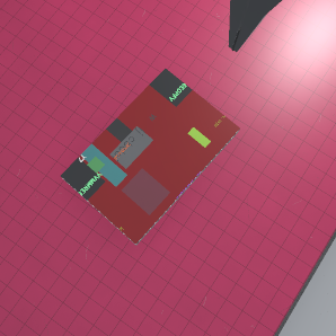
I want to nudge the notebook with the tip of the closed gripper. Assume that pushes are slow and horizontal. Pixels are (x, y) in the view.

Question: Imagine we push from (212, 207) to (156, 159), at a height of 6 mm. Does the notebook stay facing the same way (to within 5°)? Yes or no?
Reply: Yes
